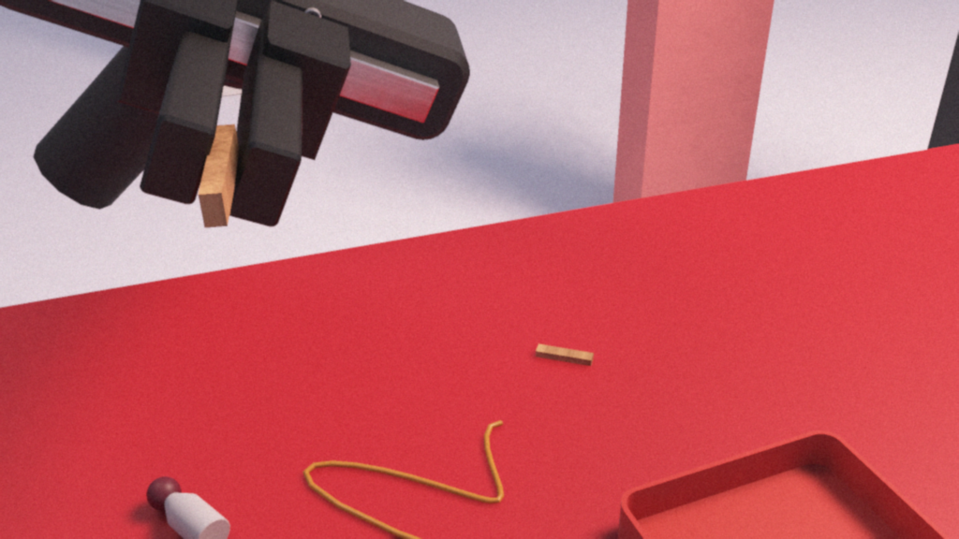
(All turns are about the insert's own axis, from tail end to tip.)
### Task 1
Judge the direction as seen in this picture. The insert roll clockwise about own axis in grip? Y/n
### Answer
no

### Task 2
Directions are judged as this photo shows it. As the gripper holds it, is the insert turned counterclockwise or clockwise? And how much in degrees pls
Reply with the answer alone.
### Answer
24° counterclockwise
